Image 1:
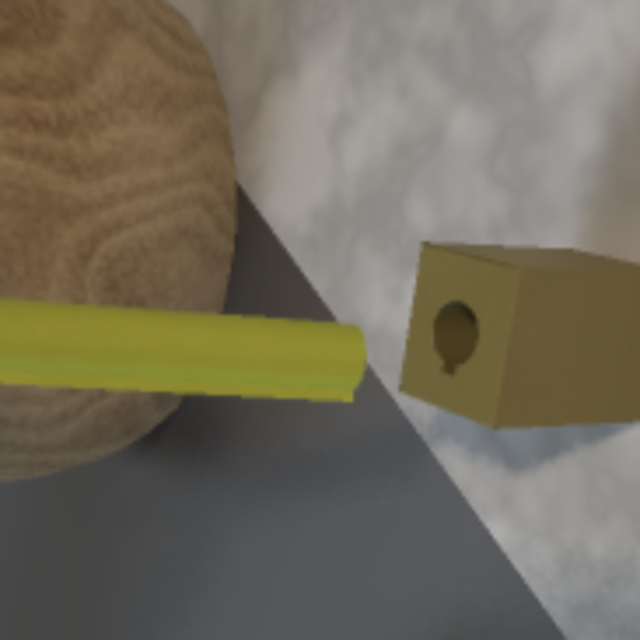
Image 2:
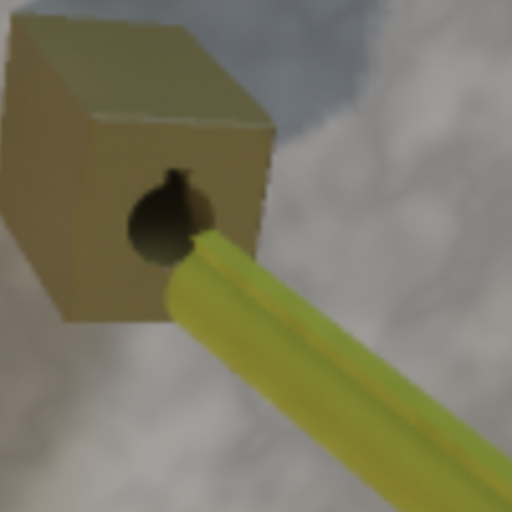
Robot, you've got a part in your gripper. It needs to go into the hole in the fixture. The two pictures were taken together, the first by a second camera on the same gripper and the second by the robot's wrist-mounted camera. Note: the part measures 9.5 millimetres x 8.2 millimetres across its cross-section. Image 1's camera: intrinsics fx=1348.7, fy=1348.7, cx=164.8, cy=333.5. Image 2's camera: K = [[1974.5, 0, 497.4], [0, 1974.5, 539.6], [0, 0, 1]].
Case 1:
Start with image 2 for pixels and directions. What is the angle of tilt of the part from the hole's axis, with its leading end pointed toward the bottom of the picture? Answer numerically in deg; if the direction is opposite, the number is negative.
-4
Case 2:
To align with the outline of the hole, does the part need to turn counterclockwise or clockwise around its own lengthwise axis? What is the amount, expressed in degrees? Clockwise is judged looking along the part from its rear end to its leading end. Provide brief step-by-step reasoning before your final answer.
Across its leading end, its midline runs from (166, 301) to (247, 275)
Matched to the hole, that would run from (166, 291) to (246, 284)
So it's rolled about 13° counterclockwise
Answer: Clockwise, 13 degrees
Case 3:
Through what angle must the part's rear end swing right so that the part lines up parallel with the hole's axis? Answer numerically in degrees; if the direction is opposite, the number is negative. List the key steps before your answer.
Leading end at (207, 288)
30 mm back along its center line: (405, 449)
If it were straight, that would be at (331, 451)
The difference has a component of 79.6 px right
At about 12.38 px/mm, that's 79.6 / 12.38 = 6.4 mm
Its rear end leans asin(6.4 / 30) = 12° that way, so its leading end points left
Answer: -12
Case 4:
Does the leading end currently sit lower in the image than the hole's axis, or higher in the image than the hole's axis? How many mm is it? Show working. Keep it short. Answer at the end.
Leading end at (207, 288), hole at (171, 225)
Gap along the axis ≈ 19.9 mm
Pushed straight in, it lands at (141, 201)
Its miss has a component of 29.1 px toward the top of the picture
Scale that way ≈ 9.66 px/mm
Offset = 29.1 / 9.66 = 3.0 mm
Answer: Higher, 3.0 mm
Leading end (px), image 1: (350, 357)
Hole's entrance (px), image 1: (454, 332)
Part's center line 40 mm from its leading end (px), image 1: (33, 336)
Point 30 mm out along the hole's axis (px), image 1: (270, 332)
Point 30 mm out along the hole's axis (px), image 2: (278, 363)
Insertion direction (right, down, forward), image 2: [-0.42, -0.51, 0.75]
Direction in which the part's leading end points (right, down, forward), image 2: [-0.61, -0.50, 0.62]
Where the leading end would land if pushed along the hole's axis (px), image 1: (469, 355)
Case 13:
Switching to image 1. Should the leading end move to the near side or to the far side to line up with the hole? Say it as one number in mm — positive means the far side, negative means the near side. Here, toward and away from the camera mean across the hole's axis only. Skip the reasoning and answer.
2.7
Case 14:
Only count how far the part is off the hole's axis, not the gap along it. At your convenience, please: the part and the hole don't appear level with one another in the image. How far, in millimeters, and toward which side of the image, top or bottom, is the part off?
Toward the bottom, 3.0 mm
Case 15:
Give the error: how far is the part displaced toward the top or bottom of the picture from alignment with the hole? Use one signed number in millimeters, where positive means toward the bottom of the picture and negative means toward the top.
+3.0 mm
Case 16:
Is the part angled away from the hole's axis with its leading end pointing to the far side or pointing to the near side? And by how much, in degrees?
Near side, 12 degrees
